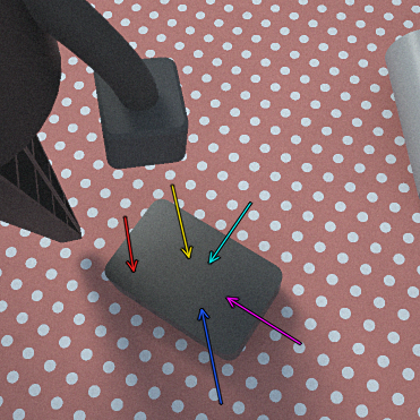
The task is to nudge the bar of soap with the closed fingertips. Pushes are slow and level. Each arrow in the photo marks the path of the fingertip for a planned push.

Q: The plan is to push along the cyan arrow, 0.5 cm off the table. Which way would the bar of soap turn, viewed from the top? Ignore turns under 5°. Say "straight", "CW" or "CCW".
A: straight
